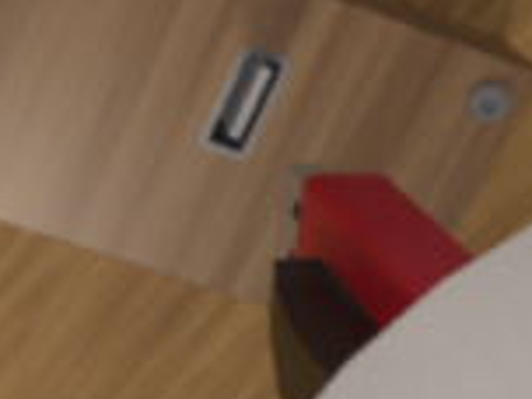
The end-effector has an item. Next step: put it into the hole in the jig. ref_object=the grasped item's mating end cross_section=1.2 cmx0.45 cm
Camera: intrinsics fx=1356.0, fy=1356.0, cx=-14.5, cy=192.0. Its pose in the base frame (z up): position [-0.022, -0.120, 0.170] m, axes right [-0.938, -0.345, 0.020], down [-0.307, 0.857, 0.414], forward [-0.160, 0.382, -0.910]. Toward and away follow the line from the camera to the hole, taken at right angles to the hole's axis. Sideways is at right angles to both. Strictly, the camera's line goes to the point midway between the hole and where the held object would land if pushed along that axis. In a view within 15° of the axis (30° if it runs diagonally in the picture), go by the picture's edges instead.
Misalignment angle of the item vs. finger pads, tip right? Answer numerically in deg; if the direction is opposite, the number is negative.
-1
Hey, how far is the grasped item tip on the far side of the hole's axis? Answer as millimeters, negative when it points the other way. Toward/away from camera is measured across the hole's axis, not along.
3
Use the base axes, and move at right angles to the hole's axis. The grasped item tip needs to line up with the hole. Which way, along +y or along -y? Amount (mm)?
-y, 3 mm
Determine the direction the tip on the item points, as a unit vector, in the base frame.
[0.04, 0.09, -1.00]
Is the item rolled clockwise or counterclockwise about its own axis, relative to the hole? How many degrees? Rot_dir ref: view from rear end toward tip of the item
counterclockwise, 19°
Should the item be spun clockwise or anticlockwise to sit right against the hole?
clockwise
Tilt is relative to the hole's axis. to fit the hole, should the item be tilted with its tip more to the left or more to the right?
right
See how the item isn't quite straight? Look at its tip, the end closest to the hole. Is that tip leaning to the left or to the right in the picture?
Left
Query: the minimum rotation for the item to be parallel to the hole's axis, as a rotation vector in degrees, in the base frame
[-5, 2, 0]
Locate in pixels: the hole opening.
(244, 103)
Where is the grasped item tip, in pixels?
(298, 214)
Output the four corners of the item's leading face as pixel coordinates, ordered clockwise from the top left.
(283, 161), (324, 161), (312, 265), (272, 266)
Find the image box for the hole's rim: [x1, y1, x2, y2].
[206, 52, 283, 152]
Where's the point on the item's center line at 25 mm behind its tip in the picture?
(382, 315)
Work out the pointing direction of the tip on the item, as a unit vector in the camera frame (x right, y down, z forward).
[-0.09, -0.35, 0.93]
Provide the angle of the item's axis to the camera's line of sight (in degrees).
28°
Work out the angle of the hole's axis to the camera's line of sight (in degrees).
24°
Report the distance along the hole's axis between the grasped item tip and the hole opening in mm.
25 mm
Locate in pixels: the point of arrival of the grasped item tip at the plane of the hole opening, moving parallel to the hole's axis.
(251, 127)
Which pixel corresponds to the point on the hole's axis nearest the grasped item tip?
(290, 188)
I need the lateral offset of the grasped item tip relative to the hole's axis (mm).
3 mm
